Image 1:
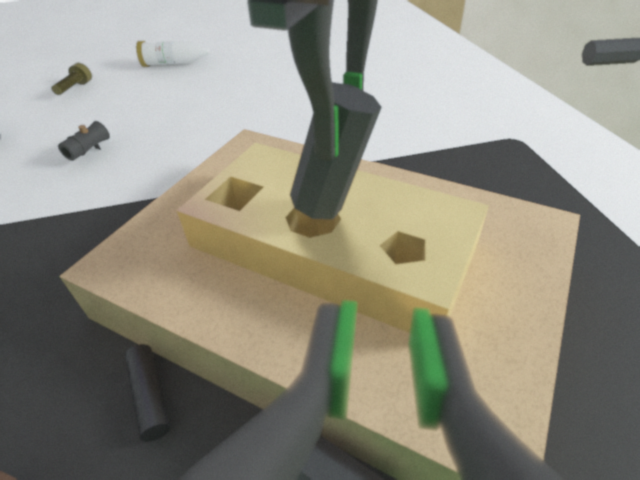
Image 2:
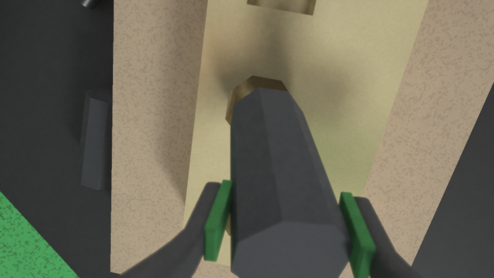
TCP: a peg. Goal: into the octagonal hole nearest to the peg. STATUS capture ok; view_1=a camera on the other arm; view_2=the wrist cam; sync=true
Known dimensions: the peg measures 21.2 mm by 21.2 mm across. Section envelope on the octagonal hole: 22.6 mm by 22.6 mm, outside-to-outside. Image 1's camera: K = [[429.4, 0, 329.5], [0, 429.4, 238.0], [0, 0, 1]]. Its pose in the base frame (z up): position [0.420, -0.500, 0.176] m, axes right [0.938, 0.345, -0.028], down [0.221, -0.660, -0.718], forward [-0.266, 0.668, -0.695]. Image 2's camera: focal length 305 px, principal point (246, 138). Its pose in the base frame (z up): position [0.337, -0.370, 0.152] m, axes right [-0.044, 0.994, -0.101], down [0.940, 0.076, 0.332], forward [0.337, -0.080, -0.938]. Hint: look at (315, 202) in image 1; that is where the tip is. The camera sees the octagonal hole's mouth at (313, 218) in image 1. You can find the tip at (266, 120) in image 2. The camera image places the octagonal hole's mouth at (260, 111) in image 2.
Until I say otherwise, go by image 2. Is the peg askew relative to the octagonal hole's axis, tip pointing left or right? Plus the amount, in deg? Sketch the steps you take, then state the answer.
Tip at (266, 120)
30 mm back along its center line: (279, 190)
If it were straight, that would be at (260, 158)
The difference has a component of 19.4 px right
At about 4.52 px/mm, that's 19.4 / 4.52 = 4.3 mm
Its tail end leans asin(4.3 / 30) = 8° that way, so its tip points left
Answer: Left, 8°
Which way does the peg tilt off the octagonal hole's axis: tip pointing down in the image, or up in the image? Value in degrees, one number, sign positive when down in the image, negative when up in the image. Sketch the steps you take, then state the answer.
Tip at (266, 120)
30 mm back along its center line: (279, 190)
If it were straight, that would be at (260, 158)
The difference has a component of 34.3 px down in the image
At about 4.07 px/mm, that's 34.3 / 4.07 = 8.4 mm
Its tail end leans asin(8.4 / 30) = 16° that way, so its tip points up in the image
Answer: -16
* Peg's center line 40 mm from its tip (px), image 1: (344, 116)
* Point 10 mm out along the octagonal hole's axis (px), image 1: (311, 200)
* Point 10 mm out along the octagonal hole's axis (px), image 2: (258, 120)
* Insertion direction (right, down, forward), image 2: [0.10, -0.33, 0.94]
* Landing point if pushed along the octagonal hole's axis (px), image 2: (267, 114)
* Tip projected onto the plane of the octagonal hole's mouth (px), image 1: (316, 215)
